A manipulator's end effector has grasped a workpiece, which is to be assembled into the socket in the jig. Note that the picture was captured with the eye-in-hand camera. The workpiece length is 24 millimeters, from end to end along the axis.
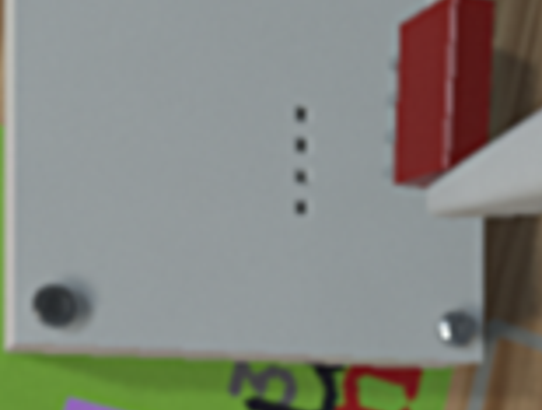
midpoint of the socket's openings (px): (303, 160)
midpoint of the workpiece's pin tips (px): (390, 119)
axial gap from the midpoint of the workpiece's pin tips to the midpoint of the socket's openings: 24 mm
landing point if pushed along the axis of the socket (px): (329, 161)
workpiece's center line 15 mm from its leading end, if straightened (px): (438, 86)

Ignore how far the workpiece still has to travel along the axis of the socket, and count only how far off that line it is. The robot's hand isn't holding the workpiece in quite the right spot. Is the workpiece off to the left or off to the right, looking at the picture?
It's off to the right.

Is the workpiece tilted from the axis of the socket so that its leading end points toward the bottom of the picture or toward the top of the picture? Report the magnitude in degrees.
6 deg up

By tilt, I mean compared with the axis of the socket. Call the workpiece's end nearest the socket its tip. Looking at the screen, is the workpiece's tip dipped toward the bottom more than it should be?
No
